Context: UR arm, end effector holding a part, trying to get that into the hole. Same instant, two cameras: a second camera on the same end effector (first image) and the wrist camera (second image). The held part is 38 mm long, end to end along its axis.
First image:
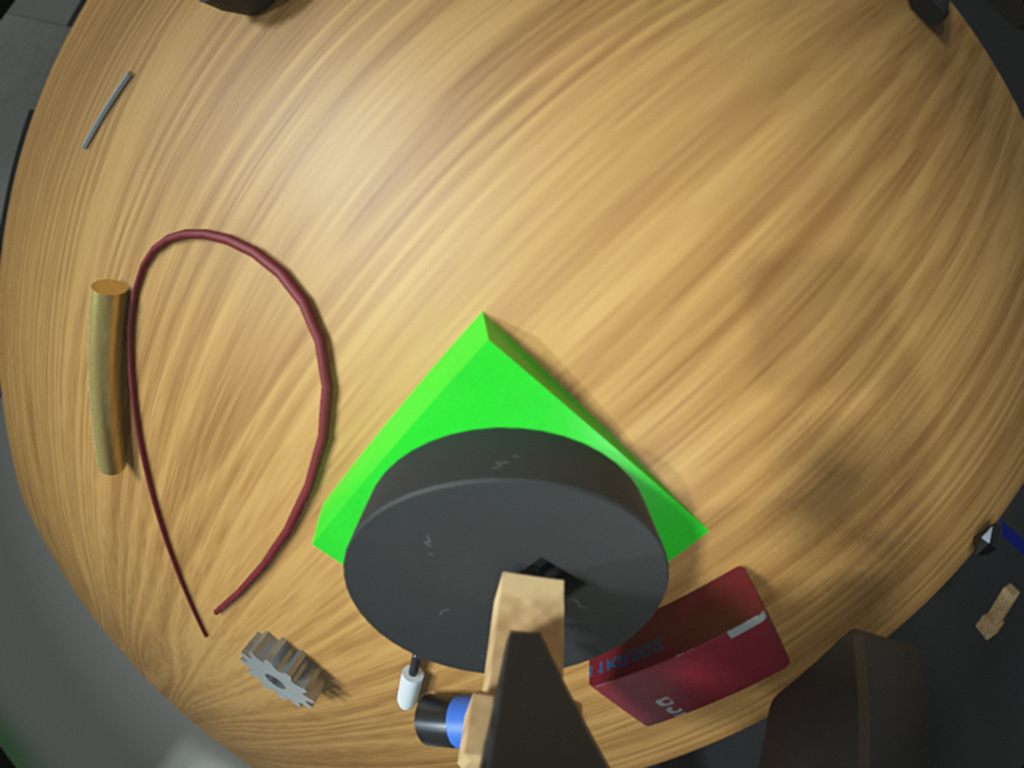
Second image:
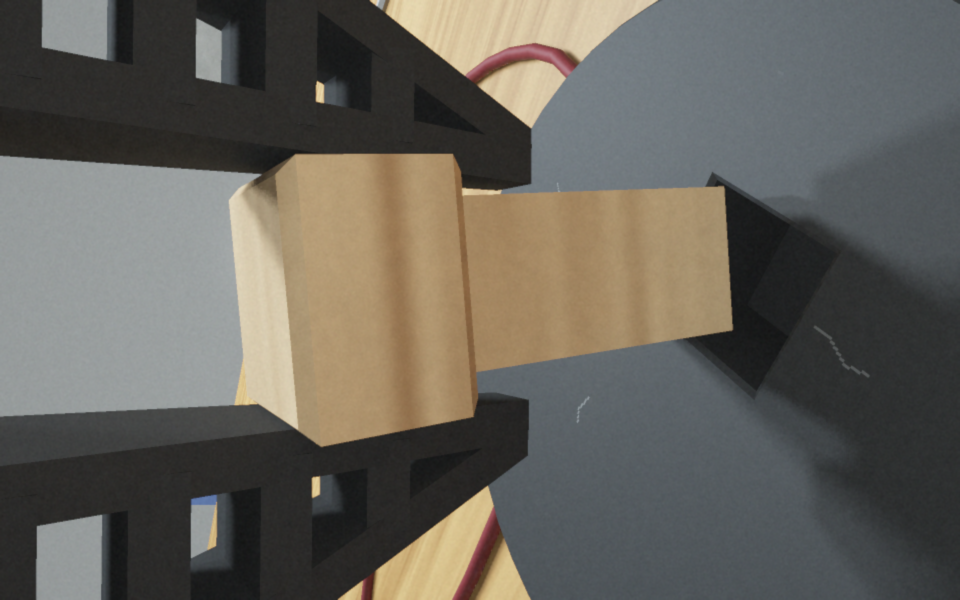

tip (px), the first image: (527, 590)
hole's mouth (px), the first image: (542, 587)
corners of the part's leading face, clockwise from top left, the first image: (504, 571), (561, 579), (547, 606), (496, 599)
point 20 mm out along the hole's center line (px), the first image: (547, 667)
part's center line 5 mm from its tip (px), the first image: (526, 610)
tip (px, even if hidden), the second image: (680, 260)
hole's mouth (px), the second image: (732, 282)
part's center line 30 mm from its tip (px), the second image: (372, 289)
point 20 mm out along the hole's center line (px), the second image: (556, 278)
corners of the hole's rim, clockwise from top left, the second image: (713, 179), (833, 253), (752, 391), (654, 305)
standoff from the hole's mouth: 2.7 mm
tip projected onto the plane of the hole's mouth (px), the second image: (700, 261)
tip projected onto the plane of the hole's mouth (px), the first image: (527, 580)
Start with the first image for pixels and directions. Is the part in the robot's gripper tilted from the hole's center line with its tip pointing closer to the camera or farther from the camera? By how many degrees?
closer, 5 deg
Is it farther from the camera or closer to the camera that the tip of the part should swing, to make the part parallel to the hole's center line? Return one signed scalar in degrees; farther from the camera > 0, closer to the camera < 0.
5
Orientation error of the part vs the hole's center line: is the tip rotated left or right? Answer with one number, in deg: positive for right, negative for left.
5
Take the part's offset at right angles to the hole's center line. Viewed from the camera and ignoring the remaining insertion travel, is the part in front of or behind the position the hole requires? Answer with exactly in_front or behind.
in_front
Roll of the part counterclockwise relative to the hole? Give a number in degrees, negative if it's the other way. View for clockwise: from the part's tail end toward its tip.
32
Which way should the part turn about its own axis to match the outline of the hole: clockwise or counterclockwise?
clockwise
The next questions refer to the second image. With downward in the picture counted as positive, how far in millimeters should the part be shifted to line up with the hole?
+1.8 mm
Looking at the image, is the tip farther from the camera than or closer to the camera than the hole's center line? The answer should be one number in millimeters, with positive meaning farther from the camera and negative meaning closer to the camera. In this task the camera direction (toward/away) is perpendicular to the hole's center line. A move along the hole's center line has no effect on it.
3.8
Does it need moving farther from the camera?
No.
